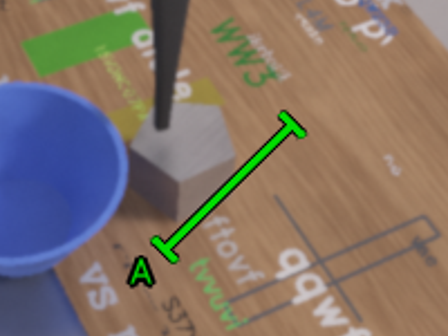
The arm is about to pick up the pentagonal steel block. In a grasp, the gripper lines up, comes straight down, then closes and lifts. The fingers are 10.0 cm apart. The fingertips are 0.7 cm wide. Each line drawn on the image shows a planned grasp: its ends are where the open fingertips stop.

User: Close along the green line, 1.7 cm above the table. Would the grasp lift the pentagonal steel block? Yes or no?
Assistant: No
